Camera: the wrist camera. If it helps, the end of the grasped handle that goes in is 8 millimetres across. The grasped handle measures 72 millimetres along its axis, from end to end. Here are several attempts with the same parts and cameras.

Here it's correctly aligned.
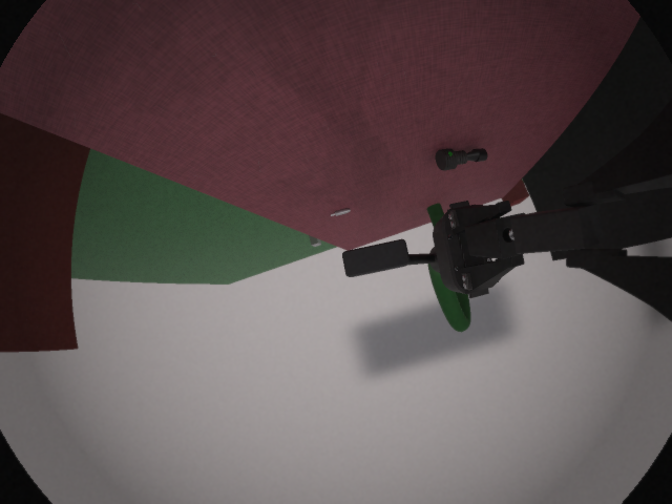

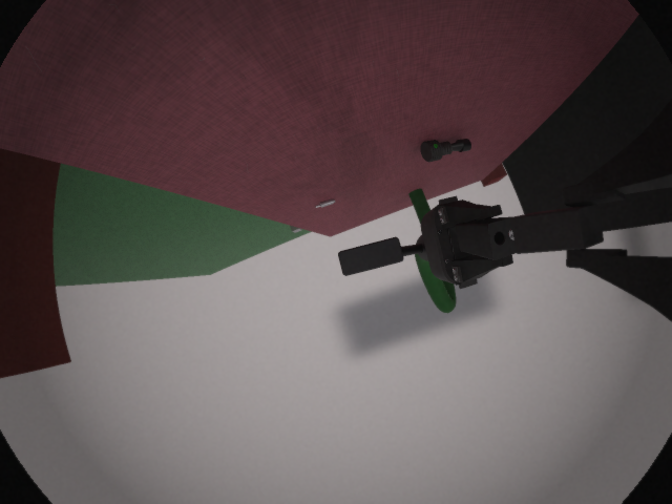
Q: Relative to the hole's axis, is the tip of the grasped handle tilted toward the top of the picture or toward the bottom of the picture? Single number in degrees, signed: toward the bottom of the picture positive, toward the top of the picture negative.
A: 4.6
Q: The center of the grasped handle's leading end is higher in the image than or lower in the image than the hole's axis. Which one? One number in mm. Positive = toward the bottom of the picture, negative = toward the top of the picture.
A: -3.3
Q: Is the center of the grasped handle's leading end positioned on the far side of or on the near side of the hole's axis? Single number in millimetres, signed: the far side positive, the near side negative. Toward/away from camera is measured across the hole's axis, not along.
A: -3.3
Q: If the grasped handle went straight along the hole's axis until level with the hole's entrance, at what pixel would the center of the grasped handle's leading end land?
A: x=496, y=233
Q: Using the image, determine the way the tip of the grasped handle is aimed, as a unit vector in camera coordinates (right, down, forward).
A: [0.19, 0.00, 0.98]

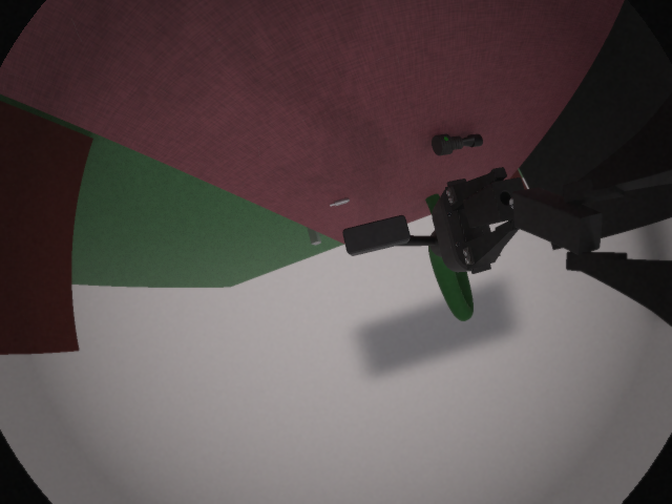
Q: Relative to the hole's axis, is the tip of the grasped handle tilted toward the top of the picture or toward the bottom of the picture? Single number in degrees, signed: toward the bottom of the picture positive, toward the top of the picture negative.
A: -18.1
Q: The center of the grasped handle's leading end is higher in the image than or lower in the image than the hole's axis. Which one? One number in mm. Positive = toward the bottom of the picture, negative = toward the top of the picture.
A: 4.8
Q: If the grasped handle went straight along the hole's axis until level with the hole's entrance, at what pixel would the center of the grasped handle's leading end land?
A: x=506, y=204
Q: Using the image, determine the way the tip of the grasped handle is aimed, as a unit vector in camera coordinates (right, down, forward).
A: [0.18, -0.33, 0.93]

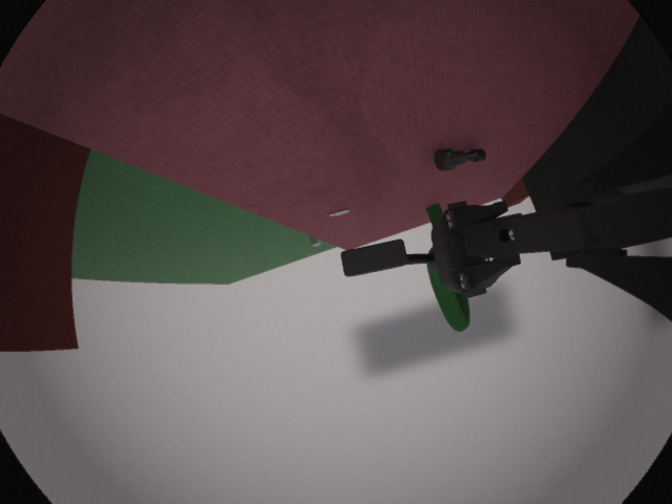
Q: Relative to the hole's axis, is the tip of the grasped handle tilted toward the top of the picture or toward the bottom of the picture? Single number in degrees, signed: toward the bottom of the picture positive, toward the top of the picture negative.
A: 0.0
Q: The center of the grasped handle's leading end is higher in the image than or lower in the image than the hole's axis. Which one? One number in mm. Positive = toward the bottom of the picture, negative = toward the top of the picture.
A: 0.3
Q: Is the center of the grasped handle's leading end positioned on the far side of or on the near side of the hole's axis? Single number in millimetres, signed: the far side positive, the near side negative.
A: 1.8
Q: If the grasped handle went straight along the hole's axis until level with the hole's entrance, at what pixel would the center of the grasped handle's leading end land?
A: x=507, y=234
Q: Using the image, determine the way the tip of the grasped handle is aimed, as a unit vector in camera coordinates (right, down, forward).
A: [0.19, 0.00, 0.98]

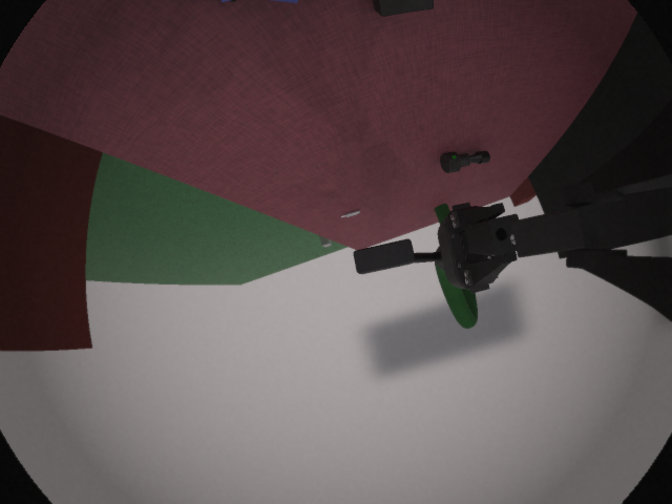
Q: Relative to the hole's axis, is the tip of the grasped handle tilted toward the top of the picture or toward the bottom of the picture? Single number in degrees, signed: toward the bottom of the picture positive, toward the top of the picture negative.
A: 2.6
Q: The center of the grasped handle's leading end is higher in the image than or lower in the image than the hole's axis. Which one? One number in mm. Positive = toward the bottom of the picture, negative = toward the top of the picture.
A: 4.4
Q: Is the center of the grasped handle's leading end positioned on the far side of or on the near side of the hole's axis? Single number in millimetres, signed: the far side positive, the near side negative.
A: -2.5
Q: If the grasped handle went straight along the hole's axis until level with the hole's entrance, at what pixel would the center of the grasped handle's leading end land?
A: x=499, y=239
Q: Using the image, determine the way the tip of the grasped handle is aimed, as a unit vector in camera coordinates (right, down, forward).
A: [0.21, 0.04, 0.98]

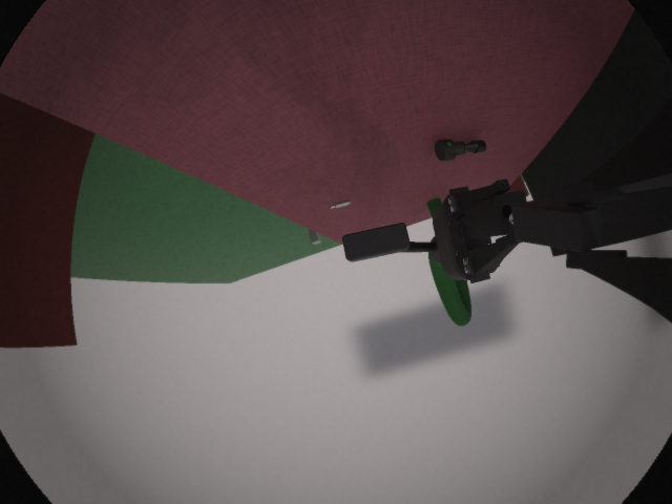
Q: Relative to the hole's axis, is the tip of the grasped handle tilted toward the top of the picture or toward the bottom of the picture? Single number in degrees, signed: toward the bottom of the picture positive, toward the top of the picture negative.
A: -9.3
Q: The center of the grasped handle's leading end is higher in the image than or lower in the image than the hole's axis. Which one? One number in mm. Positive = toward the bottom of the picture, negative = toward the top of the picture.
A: 5.6
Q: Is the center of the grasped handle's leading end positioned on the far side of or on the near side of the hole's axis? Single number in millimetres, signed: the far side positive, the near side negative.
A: -1.4
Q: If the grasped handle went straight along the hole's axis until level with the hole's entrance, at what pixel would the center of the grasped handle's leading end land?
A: x=508, y=219
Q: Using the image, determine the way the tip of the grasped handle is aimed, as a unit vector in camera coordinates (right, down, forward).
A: [0.19, -0.17, 0.97]

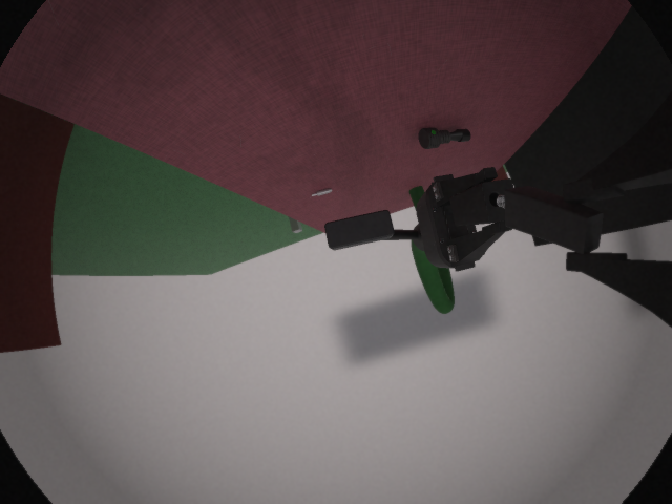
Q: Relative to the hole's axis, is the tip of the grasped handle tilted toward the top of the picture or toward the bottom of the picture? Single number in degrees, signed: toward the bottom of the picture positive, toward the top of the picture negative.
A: -17.8
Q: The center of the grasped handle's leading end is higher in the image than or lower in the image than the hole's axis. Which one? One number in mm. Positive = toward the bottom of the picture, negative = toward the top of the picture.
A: 1.9
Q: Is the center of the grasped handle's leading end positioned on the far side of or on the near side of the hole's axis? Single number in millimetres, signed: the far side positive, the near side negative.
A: -3.3
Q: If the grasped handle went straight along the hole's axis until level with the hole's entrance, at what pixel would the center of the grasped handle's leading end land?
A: x=492, y=202
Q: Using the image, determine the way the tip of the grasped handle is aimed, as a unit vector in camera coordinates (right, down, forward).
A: [-0.01, -0.34, 0.94]

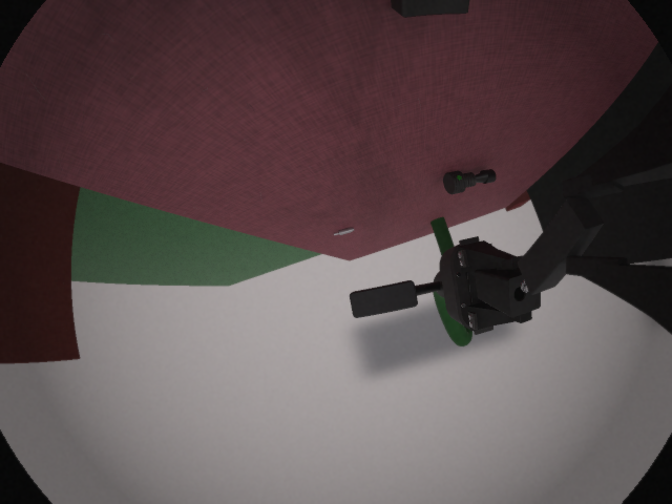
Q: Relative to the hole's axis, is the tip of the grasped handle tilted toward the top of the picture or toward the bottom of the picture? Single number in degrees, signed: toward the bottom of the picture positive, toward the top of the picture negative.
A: 30.1
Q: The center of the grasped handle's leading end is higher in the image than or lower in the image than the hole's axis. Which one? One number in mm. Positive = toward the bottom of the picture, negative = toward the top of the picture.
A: -5.2
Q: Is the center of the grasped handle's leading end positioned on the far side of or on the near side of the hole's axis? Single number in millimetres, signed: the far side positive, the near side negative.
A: -4.7
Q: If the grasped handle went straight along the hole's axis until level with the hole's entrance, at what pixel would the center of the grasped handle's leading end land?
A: x=517, y=284
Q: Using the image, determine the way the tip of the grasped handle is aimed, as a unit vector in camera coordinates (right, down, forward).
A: [0.24, 0.54, 0.80]
